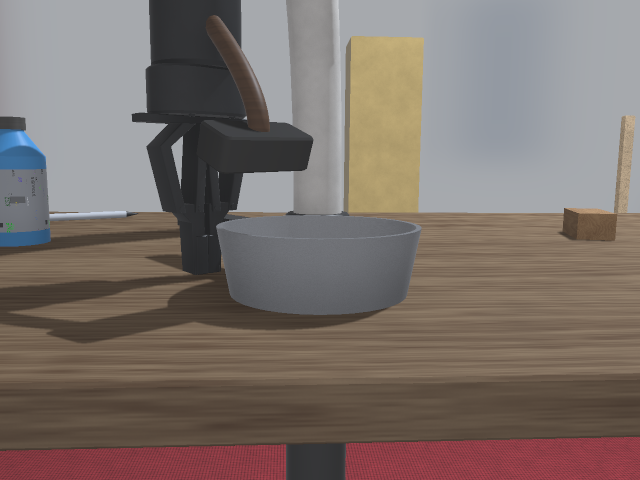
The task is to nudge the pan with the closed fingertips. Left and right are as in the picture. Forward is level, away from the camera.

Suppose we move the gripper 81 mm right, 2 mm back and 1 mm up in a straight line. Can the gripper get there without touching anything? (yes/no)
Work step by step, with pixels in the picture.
Path of the gripper's tip: (201, 271) to (303, 270)
Height above the table: 5 mm to 6 mm
After 16 mm, a finger hits the pan at (248, 222).
Answer: no
